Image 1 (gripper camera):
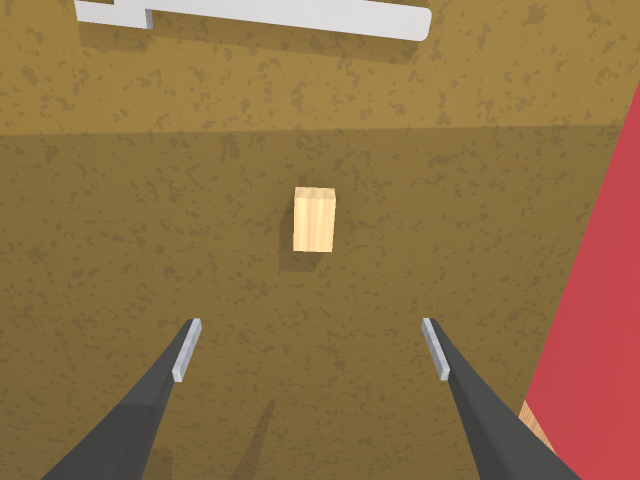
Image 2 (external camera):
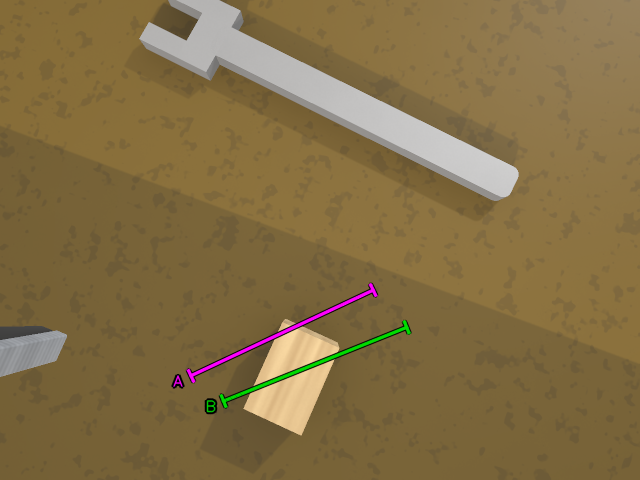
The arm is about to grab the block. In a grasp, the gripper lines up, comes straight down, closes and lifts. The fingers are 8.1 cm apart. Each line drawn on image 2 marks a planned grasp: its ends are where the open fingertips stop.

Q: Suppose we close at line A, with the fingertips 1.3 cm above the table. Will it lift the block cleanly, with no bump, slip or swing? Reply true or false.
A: false

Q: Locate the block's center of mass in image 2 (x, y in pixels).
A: [293, 373]
